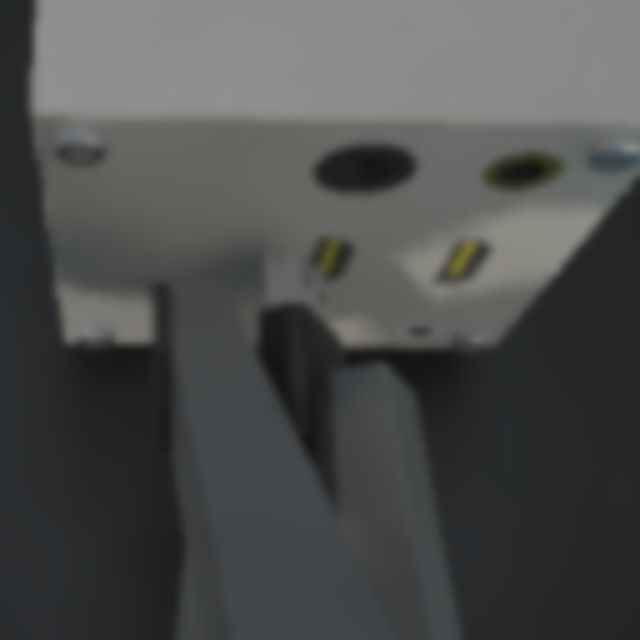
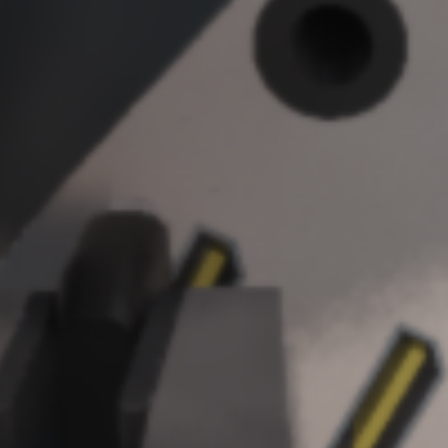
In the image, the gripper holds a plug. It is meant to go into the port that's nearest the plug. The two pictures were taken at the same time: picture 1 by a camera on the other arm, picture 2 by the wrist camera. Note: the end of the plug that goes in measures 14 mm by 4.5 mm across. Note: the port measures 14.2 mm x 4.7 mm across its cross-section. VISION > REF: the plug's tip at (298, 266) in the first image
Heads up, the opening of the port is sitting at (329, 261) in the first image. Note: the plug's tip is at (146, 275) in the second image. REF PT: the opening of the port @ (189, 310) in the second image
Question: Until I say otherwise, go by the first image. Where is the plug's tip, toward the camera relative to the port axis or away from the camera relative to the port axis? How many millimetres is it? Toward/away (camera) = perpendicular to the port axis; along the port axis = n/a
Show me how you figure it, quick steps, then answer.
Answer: The first image: tip at (298, 266), port at (329, 261)
The second image: tip at (146, 275), port at (189, 310)
Let g be the gap along the axis, d the offset away from the first image's camera, and s the offset to the right in the first image
s ≈ -4.3 mm
In the first image it looks 0.4 mm out along the axis: 0.91 g + 0.42 d + 0.01 s = 0.4
In the second image it looks -1.9 mm out along the axis: 0.41 g + 0.91 d + 0.01 s = -1.9
Solving: g = 1.8 mm, d = -2.9 mm
Answer: Toward, 2.9 mm

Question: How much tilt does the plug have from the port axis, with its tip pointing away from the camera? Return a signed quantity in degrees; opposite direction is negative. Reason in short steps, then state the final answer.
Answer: Tip at (298, 266)
20 mm back along its center line: (305, 401)
If it were straight, that would be at (304, 401)
The difference has a component of 0.3 px toward the camera
At about 2.28 px/mm, that's 0.3 / 2.28 = 0.1 mm
Its back end leans asin(0.1 / 20) = 0° that way
Answer: 0

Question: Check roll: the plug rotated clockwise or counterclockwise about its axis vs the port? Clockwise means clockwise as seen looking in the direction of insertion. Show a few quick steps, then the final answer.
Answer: Across its tip, its midline runs from (283, 269) to (313, 263)
Matched to the port, that would run from (282, 265) to (314, 266)
So it's rolled about 29° counterclockwise
Answer: Counterclockwise

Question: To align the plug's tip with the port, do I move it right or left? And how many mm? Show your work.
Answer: Tip at (298, 266), port at (329, 261)
Gap along the axis ≈ 1.7 mm
Pushed straight in, it lands at (298, 255)
Its miss has a component of 30.8 px left
Scale that way ≈ 7.08 px/mm
Offset = 30.8 / 7.08 = 4.4 mm
Answer: Right, 4.4 mm
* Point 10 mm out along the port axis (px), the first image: (333, 326)
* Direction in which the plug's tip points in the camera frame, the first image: [0.02, -0.92, 0.39]
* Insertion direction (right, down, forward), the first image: [0.02, -0.92, 0.38]
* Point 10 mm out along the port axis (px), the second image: (175, 359)
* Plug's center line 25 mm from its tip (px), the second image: (101, 401)
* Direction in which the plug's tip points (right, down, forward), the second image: [0.01, -0.39, 0.92]
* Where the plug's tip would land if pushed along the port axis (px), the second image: (149, 267)

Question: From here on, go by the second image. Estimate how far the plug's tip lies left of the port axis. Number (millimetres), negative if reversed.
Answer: +4.4

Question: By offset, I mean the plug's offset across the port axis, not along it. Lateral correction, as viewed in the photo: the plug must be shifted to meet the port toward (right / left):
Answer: Right

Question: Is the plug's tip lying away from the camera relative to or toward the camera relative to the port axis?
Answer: Toward

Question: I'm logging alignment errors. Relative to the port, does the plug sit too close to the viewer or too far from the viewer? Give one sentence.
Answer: It sits too close to the viewer.
